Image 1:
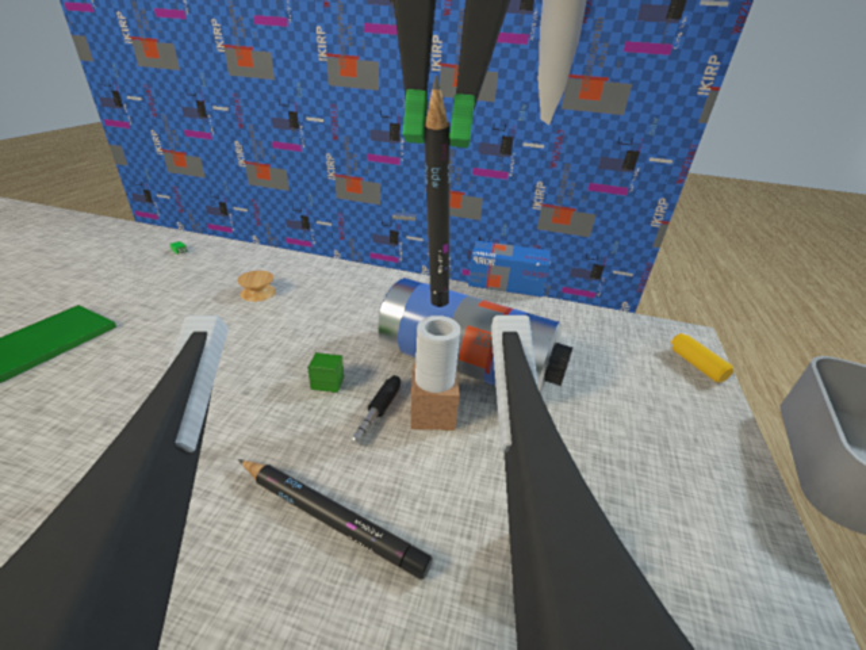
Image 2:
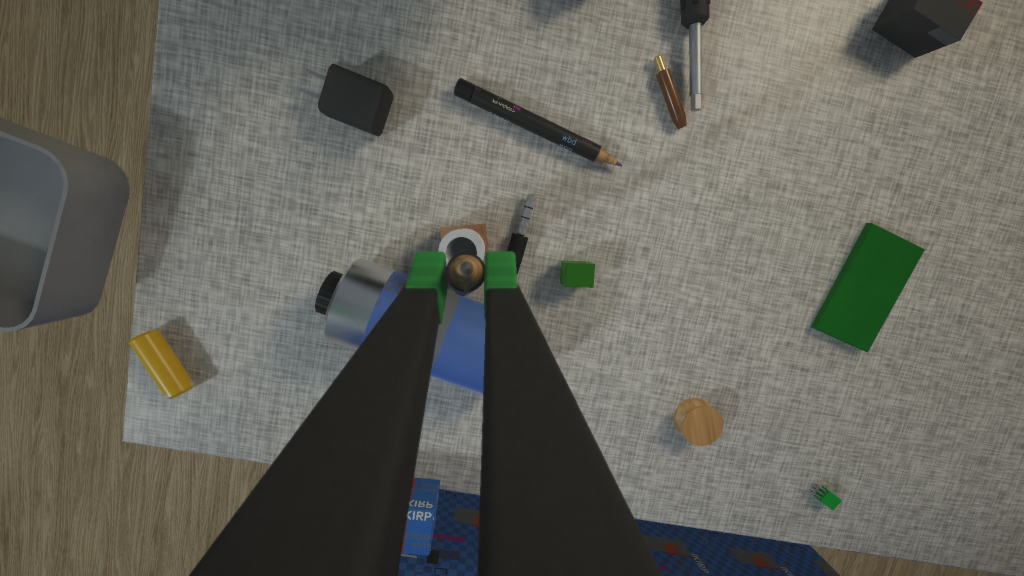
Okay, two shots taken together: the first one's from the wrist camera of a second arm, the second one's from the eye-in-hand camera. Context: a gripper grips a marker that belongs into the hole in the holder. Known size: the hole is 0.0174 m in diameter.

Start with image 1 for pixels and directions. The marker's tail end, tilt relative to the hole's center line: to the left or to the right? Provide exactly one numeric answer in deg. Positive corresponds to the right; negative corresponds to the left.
-4
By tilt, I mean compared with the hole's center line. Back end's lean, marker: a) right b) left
b
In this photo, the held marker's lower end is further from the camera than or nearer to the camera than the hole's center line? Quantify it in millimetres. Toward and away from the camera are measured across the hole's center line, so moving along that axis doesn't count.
18 mm further
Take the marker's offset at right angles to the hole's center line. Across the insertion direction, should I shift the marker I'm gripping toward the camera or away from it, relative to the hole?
I should shift it toward the camera.
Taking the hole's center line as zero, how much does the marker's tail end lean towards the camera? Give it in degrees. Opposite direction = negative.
10
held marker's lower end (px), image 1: (439,302)
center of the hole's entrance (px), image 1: (439,327)
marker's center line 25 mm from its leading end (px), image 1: (439,270)
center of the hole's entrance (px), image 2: (461,252)
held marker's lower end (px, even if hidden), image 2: (463,285)
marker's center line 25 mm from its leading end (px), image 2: (463,283)
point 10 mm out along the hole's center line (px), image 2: (460,253)
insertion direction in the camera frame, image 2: [-0.06, -0.15, 0.99]
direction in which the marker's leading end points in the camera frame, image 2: [-0.12, 0.03, 0.99]
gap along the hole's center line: 7 mm
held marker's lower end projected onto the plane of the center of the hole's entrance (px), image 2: (463,283)
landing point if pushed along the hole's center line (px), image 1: (439,312)
